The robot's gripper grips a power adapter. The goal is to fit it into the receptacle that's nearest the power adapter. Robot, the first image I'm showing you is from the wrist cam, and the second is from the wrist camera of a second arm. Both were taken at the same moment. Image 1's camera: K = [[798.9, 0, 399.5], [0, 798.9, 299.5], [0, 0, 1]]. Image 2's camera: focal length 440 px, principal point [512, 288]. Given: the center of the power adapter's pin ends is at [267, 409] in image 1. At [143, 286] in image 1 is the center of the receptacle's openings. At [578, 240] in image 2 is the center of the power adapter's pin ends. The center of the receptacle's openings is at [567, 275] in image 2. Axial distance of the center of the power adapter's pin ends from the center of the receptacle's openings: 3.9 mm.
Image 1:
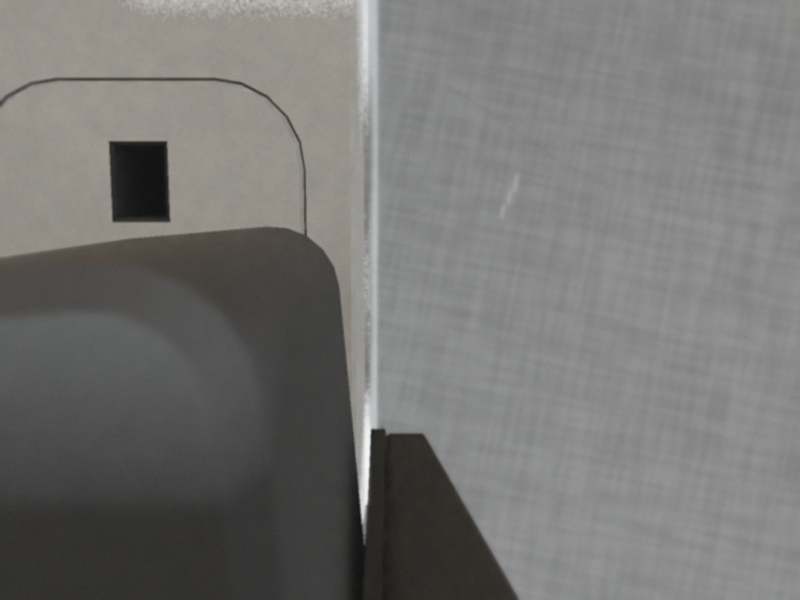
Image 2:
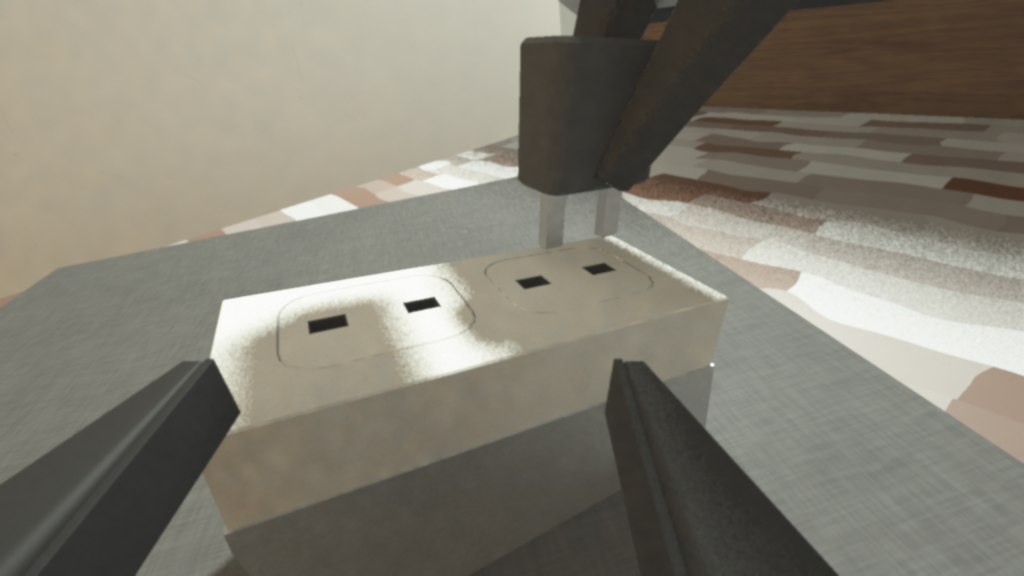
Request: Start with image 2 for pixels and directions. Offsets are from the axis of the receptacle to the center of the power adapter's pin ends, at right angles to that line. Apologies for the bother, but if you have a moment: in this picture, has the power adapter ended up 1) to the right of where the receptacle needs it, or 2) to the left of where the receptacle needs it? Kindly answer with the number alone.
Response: 1

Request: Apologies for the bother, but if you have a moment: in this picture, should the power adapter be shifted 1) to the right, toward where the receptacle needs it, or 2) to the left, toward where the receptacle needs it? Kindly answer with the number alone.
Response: 2

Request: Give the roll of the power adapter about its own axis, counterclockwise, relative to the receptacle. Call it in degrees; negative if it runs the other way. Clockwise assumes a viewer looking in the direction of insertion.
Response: 5

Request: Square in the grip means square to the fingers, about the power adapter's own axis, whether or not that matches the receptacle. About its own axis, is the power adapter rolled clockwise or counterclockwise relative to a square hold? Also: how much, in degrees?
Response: 5° counterclockwise

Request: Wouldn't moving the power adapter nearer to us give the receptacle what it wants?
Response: Yes
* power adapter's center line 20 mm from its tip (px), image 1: [226, 476]
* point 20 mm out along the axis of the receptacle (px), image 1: [65, 313]
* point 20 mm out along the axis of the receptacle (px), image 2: [572, 207]
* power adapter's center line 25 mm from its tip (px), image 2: [585, 160]
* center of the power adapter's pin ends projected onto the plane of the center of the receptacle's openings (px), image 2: [577, 251]
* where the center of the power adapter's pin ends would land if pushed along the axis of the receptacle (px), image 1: [273, 400]

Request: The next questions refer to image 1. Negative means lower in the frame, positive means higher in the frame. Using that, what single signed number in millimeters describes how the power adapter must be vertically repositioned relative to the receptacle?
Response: +12.4 mm

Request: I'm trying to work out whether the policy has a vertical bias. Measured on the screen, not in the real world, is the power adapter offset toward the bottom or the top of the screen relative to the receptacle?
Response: Bottom
